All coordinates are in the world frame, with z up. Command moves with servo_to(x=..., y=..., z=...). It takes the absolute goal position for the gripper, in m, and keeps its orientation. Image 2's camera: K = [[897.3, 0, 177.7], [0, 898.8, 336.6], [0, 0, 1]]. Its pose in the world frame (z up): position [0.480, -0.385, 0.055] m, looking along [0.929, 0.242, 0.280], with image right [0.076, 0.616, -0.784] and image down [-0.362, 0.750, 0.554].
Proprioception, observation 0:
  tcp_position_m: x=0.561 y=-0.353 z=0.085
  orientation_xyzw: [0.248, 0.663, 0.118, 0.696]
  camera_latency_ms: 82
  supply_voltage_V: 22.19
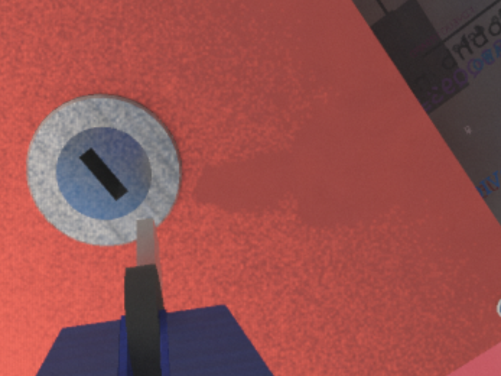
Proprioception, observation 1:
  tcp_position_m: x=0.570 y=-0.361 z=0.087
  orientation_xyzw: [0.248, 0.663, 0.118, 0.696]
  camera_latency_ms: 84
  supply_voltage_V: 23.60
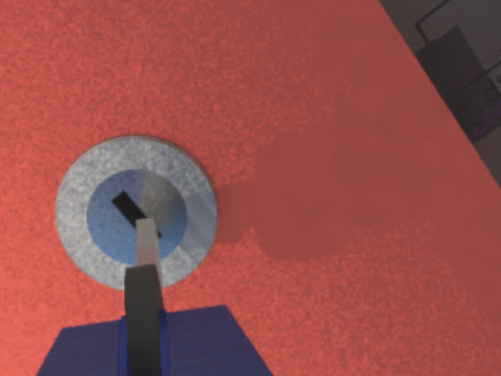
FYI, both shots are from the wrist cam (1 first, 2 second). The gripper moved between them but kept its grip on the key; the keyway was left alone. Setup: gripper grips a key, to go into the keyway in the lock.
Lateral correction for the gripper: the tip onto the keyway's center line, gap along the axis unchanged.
servo_to(x=0.570, y=-0.364, z=0.087)
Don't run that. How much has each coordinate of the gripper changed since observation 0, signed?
x=0.009 y=-0.008 z=0.002
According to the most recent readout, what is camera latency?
84 ms
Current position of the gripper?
x=0.570 y=-0.361 z=0.087
